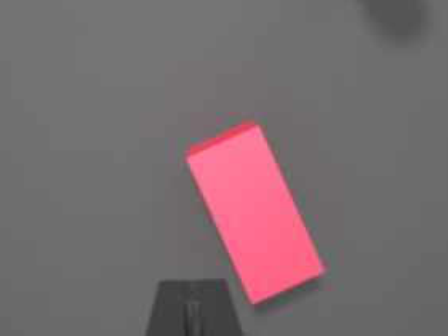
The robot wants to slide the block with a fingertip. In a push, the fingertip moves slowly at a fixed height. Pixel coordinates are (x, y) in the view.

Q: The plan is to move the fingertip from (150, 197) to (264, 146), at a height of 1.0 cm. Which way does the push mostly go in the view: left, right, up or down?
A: right

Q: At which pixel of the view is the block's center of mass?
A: (251, 207)

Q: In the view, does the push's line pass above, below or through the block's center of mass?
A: Above it

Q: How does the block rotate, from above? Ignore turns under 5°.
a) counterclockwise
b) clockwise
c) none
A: b
